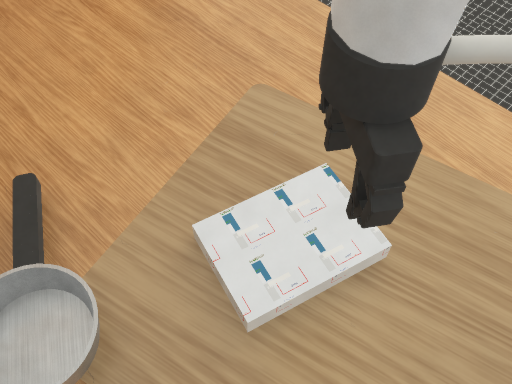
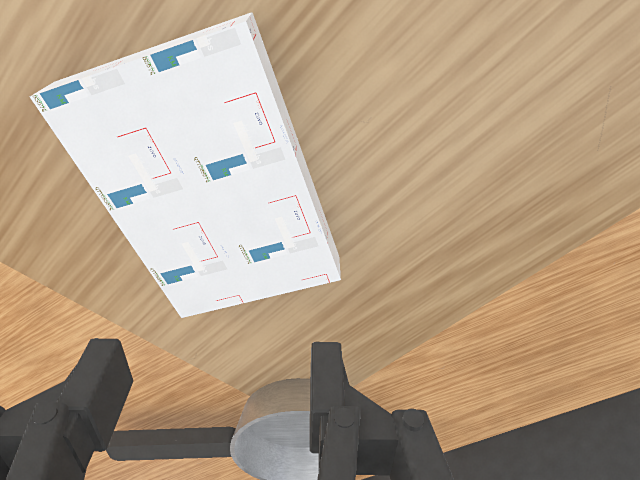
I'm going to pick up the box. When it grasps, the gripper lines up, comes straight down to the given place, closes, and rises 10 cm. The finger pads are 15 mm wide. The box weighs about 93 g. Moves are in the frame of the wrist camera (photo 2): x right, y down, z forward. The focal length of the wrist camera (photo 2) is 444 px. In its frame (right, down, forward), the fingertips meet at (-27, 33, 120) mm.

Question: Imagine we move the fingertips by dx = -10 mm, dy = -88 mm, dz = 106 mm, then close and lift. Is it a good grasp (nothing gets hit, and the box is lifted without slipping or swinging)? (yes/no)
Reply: no

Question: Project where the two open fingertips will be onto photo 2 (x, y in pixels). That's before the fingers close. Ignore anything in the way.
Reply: (198, 130) and (295, 132)

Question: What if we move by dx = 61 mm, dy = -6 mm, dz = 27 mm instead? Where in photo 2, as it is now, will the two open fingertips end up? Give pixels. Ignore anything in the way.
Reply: (347, 320) and (495, 322)
